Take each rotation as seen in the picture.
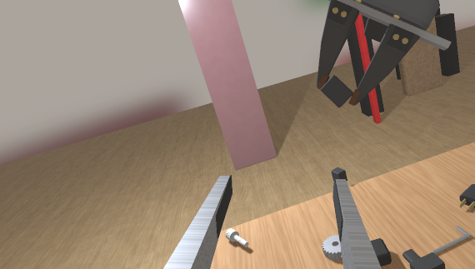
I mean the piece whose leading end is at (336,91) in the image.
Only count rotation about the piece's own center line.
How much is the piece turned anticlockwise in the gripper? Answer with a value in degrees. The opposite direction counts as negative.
-17
